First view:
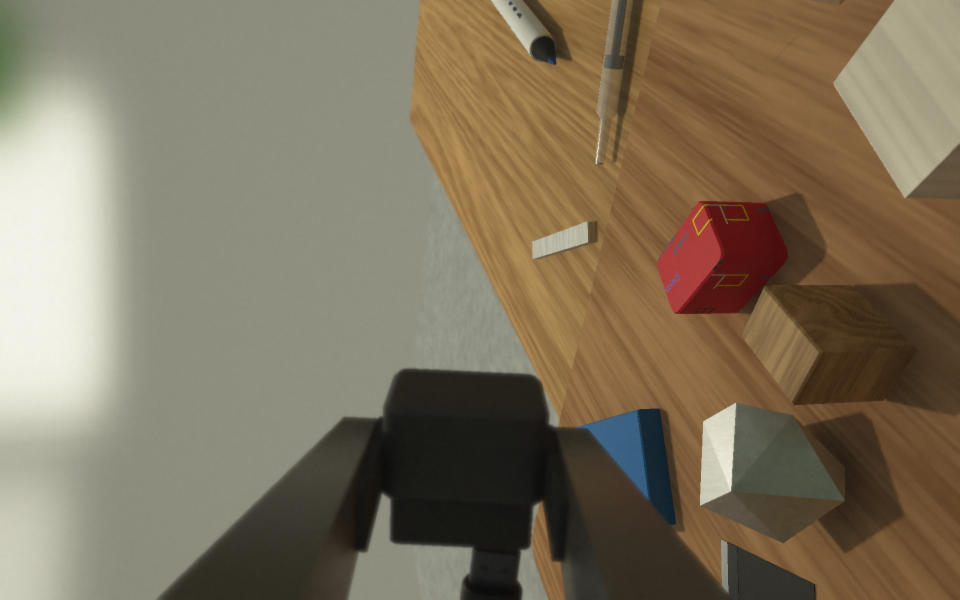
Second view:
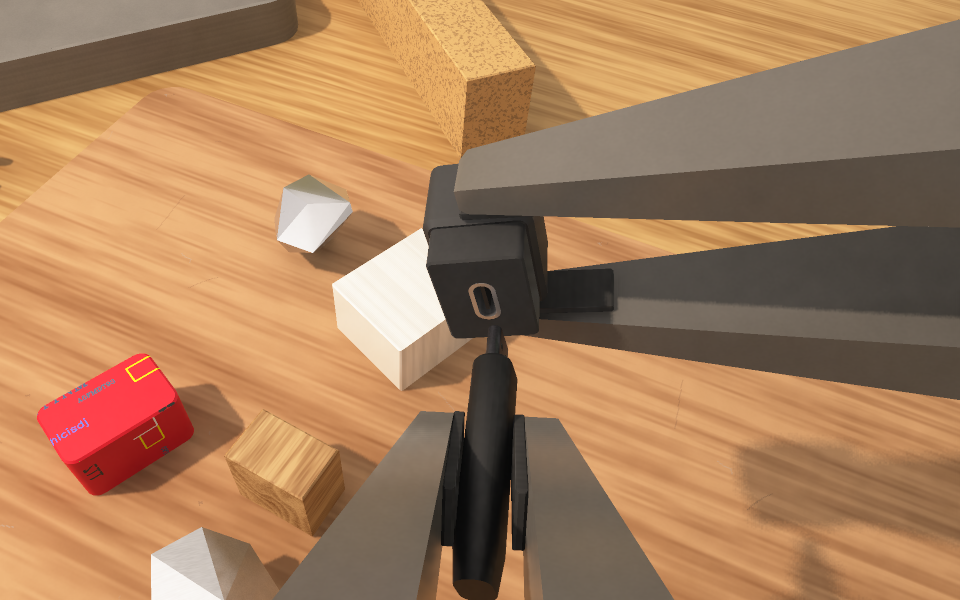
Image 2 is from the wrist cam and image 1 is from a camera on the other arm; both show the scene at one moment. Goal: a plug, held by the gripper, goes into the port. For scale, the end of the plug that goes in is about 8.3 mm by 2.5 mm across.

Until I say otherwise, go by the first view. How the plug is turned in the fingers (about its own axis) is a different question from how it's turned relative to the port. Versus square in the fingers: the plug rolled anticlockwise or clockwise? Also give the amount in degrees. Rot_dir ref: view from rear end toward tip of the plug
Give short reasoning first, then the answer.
Across its tip, its midline runs from (473, 545) to (520, 551)
Square in the fingers, that would run from (473, 548) to (520, 547)
So it's rolled about 14° anticlockwise
So: anticlockwise, 14 degrees

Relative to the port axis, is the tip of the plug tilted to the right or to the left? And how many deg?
right, 3 degrees

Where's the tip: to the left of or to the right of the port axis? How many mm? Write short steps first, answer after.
Tip at (496, 548), port at (461, 521)
Gap along the axis ≈ 3.8 mm
Pushed straight in, it lands at (498, 527)
Its miss has a component of 37.3 px to the right
Scale that way ≈ 5.88 px/mm
Offset = 37.3 / 5.88 = 6.3 mm
So: right, 6.3 mm

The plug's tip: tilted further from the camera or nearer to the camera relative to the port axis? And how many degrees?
nearer, 1 degree

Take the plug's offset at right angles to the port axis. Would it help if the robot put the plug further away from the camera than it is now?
Yes

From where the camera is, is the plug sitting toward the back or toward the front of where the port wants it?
front
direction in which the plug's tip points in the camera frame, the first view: [0.10, -0.97, -0.24]
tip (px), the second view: (498, 338)
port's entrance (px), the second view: (485, 301)
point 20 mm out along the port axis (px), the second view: (477, 398)
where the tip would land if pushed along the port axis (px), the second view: (499, 321)

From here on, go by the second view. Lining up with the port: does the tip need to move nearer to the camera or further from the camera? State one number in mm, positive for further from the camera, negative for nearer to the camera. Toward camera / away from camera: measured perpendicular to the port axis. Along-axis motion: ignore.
-5.8

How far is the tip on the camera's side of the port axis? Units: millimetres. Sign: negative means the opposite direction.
-5.8
